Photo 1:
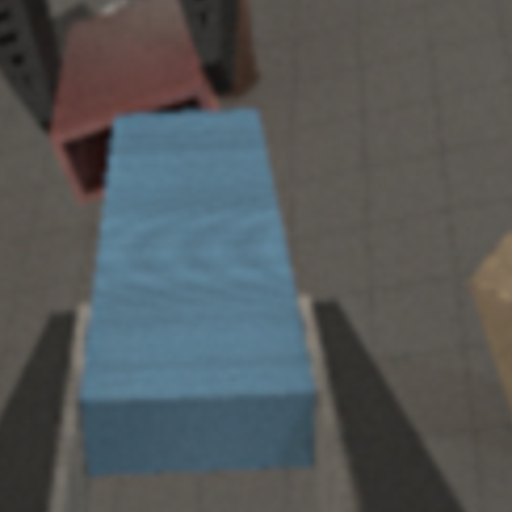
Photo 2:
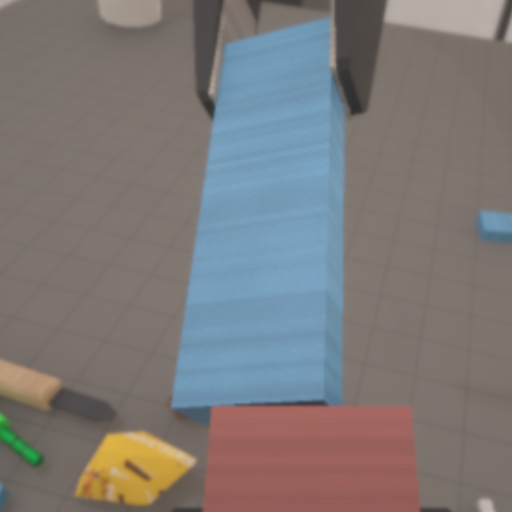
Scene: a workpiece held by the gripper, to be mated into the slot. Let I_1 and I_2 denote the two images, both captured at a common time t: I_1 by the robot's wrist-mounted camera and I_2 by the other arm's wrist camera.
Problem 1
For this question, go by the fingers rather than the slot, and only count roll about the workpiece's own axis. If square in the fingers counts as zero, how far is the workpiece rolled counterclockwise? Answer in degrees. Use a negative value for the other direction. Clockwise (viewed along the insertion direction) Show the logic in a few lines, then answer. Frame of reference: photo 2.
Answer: Across its tip, its midline runs from [186, 416] to [333, 409]
Square in the fingers, that would run from [186, 416] to [333, 409]
So it's rolled about 0°
Answer: 0
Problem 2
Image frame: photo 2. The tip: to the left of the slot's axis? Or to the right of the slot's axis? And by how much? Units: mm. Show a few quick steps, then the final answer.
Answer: Tip at [257, 413], slot at [311, 418]
Gap along the axis ≈ 1.1 mm
Pushed straight in, it lands at [256, 420]
Its miss has a component of 54.7 px left
Scale that way ≈ 6.53 px/mm
Offset = 54.7 / 6.53 = 8.4 mm
Answer: 8.4 mm left
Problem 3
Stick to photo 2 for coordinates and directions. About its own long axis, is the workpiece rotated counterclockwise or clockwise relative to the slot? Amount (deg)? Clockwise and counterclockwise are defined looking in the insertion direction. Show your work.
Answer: Across its tip, its midline runs from [186, 416] to [333, 409]
Matched to the slot, that would run from [178, 410] to [336, 415]
So it's rolled about 18° clockwise
Answer: 18° clockwise
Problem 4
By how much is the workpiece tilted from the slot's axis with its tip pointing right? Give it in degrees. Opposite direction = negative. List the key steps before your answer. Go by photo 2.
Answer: Tip at [257, 413]
50 mm back along its center line: [276, 160]
If it were straight, that would be at [268, 161]
The difference has a component of 8.1 px right
At about 5.1 px/mm, that's 8.1 / 5.1 = 1.6 mm
Its rear end leans asin(1.6 / 50) = 2° that way, so its tip points left
Answer: -2
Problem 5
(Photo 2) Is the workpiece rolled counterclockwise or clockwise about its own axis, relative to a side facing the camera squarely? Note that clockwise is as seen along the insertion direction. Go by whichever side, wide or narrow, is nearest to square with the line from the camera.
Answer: clockwise
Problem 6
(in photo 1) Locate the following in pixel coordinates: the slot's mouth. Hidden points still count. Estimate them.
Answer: [139, 146]
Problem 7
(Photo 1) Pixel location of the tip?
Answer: [187, 138]
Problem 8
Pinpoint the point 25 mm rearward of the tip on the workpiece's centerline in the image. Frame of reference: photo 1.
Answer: [189, 201]
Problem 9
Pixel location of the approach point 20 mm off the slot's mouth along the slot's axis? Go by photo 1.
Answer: [140, 195]
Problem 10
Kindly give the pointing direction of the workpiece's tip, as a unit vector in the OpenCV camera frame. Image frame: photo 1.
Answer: [-0.01, -0.41, 0.91]
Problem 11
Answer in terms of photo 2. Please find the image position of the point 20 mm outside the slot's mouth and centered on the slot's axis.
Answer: [311, 300]
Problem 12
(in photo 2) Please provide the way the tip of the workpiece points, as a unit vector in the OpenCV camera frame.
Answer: [-0.03, 0.89, -0.46]
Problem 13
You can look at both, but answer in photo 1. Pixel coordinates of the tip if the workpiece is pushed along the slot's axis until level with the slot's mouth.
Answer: [187, 136]
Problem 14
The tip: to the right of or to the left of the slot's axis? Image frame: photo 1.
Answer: right
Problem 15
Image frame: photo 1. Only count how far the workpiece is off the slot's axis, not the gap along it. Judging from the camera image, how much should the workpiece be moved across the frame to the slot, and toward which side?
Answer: 8.4 mm toward the left
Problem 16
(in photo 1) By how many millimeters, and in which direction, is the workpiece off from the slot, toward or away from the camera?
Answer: 1.2 mm toward the camera
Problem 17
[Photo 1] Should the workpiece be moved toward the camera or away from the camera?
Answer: away from the camera
